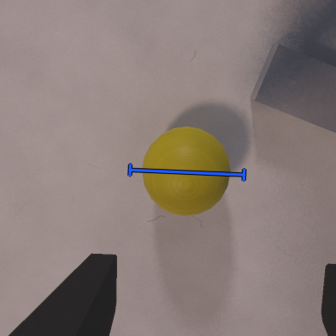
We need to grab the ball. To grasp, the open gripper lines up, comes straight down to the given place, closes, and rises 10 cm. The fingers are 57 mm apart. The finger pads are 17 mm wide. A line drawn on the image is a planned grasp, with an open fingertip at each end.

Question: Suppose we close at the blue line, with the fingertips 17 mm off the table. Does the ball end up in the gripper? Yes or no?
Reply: Yes
